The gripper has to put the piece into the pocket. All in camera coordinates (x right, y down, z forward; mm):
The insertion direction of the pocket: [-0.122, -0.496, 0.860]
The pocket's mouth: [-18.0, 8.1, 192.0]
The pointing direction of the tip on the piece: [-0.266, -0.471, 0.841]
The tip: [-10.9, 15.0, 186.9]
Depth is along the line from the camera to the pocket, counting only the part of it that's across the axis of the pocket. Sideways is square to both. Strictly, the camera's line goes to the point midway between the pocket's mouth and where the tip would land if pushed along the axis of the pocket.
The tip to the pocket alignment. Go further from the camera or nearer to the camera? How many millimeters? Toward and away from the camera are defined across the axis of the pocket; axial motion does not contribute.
nearer, 4 mm

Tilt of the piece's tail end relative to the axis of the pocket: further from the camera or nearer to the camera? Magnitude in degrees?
0 deg

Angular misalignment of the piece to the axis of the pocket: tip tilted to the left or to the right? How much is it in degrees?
left, 8 deg

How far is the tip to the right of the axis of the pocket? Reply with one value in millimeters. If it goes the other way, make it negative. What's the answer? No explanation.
6
